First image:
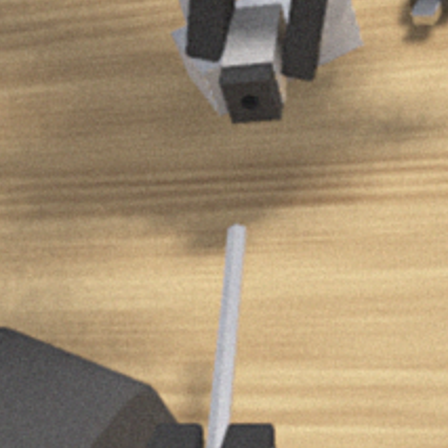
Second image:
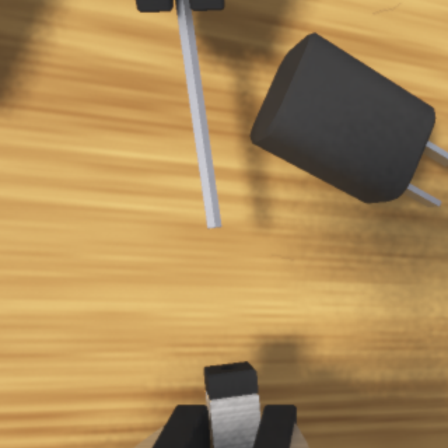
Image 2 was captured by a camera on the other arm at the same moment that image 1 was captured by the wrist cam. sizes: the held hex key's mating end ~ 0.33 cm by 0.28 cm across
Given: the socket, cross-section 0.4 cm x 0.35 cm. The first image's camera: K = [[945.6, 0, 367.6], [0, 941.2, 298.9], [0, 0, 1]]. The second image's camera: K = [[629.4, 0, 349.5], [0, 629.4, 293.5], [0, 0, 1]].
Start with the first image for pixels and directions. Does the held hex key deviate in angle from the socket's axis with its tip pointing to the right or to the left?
Left
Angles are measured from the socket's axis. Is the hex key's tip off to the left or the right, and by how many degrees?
The left, 3°
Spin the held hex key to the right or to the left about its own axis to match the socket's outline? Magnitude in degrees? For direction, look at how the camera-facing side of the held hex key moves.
Unclear from this view: somewhere between 23° left and 13° right. I'd look again from closer, or from another side.
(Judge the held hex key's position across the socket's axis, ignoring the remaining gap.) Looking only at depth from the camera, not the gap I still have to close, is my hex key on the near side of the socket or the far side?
It's on the far side.
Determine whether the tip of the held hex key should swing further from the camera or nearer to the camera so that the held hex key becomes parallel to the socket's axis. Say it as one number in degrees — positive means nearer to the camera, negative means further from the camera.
1
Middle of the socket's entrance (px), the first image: [250, 102]
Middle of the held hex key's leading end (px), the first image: [237, 230]
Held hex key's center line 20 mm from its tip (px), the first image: [229, 323]
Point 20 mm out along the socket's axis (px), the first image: [237, 177]
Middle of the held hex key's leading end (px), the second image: [214, 228]
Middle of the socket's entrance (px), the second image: [229, 367]
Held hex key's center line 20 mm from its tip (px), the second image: [200, 129]
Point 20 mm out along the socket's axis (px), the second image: [221, 270]
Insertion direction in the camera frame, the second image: [0.06, 0.99, 0.10]
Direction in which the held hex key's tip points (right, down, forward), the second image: [0.12, 0.99, 0.11]
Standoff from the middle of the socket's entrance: 29 mm
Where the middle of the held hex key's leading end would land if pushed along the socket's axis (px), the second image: [226, 364]
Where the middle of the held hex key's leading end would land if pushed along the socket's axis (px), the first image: [256, 119]
